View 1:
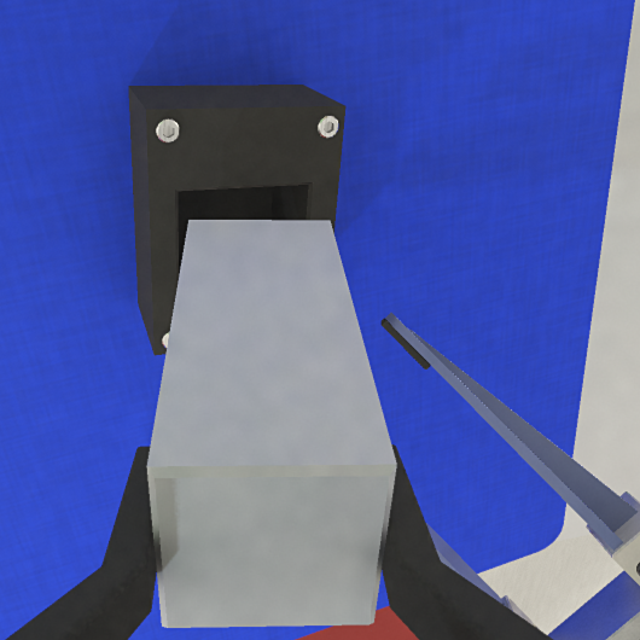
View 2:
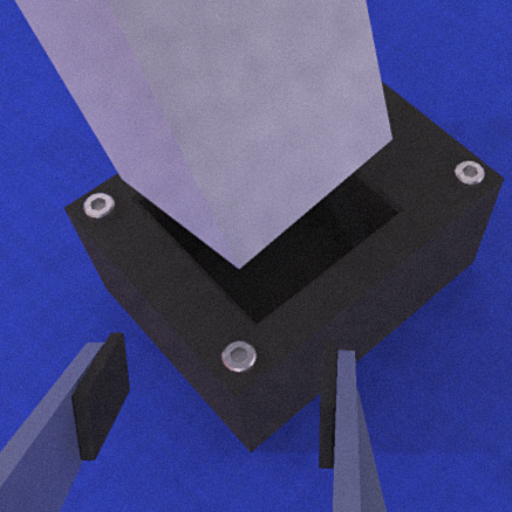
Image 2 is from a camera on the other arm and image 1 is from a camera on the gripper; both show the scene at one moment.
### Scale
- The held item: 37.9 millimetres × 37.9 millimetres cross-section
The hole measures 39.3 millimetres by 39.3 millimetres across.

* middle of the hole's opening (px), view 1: (244, 251)
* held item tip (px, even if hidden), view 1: (258, 280)
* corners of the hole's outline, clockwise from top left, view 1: (178, 192), (309, 185), (301, 304), (180, 316)
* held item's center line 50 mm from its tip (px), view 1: (263, 387)
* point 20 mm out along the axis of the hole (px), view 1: (263, 279)
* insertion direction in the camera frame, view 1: [-0.30, -0.44, 0.85]
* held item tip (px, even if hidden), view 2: (254, 164)
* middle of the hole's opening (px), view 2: (268, 204)
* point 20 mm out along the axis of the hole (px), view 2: (262, 143)
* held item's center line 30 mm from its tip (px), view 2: (200, 28)
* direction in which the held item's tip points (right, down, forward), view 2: [0.21, 0.60, 0.77]
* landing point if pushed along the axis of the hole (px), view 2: (259, 210)
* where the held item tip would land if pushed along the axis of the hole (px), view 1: (243, 259)
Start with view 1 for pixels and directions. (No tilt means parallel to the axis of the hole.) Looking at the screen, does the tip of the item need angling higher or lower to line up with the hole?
Lower
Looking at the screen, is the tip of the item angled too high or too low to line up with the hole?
Too high
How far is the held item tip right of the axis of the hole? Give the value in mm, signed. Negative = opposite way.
0.0
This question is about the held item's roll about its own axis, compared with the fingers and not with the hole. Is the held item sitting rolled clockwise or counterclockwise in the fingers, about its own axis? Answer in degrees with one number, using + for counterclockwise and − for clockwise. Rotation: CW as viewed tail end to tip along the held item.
0
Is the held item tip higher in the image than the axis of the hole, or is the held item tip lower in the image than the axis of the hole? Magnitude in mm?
lower, 2.3 mm
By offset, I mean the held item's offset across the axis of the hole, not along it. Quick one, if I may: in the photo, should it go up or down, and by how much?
Up, 2.3 mm
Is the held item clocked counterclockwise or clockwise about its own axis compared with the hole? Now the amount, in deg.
counterclockwise, 2°
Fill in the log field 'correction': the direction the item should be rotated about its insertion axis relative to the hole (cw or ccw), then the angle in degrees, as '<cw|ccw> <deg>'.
cw 2
